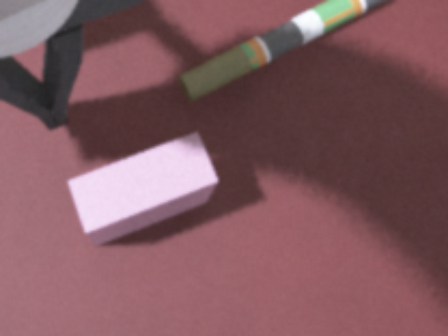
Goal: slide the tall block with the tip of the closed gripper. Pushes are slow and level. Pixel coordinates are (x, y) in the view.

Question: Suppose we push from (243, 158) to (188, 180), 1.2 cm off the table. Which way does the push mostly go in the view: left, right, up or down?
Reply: left

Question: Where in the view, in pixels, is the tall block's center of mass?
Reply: (143, 192)

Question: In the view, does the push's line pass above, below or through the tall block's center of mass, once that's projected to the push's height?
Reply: Through it

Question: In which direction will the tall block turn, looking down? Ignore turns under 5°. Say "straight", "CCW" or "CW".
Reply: straight
